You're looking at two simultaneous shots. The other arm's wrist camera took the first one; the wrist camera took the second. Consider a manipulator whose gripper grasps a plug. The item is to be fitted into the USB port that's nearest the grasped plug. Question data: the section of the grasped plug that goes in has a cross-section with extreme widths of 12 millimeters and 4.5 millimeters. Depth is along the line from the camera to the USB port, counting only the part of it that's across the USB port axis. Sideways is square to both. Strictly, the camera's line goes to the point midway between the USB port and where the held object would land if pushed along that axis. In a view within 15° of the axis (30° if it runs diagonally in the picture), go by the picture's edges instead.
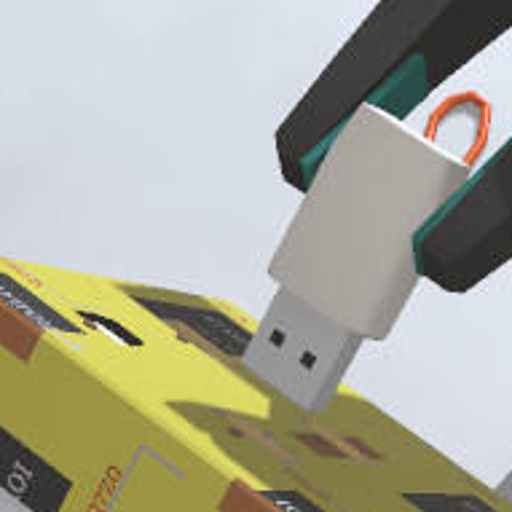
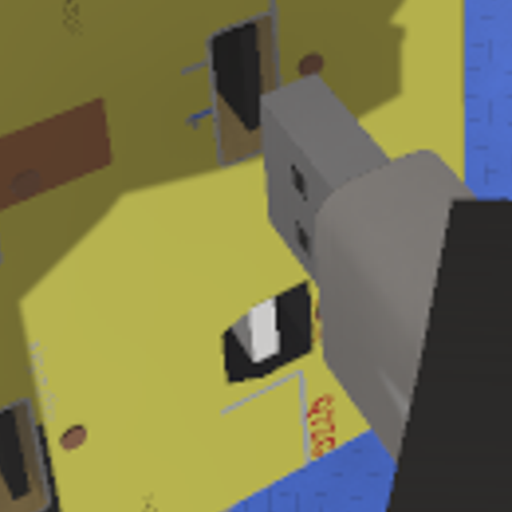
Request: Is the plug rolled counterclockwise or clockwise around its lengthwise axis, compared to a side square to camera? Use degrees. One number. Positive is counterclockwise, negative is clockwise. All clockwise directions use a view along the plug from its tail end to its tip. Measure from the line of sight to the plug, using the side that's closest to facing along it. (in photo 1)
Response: -28
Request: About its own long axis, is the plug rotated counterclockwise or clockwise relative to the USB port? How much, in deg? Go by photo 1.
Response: 0°
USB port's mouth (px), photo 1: (255, 435)
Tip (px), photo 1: (280, 388)
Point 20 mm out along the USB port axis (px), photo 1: (328, 300)
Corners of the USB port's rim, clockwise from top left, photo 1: (211, 409), (231, 410), (299, 461), (280, 460)
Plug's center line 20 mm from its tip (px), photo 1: (354, 251)
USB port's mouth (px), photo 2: (246, 90)
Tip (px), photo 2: (291, 147)
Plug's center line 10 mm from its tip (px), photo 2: (362, 236)
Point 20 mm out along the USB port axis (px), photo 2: (385, 265)
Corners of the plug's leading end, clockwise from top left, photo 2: (256, 94), (316, 69), (323, 196), (267, 222)
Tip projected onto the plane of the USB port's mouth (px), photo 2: (246, 90)
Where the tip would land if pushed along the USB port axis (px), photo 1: (255, 435)
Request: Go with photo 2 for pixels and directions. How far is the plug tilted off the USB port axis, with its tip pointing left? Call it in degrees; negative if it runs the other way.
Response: 0
